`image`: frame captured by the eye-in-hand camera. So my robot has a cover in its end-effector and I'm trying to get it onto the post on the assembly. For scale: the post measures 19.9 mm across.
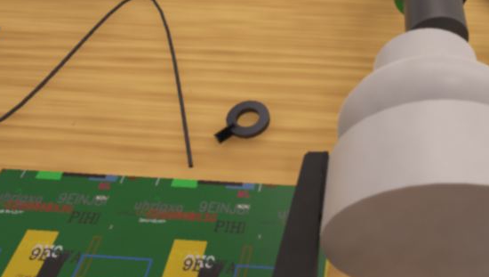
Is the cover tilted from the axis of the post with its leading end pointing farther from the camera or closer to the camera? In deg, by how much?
Farther, 5°
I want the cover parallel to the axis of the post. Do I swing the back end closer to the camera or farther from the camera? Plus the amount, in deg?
Farther, 5°
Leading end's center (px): (424, 69)
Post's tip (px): (437, 41)
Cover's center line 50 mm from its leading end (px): (438, 222)
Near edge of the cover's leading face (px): (418, 28)
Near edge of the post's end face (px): (434, 17)
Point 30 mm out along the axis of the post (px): (446, 117)
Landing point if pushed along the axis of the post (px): (421, 41)
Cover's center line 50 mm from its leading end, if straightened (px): (439, 231)
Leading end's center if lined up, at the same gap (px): (440, 69)
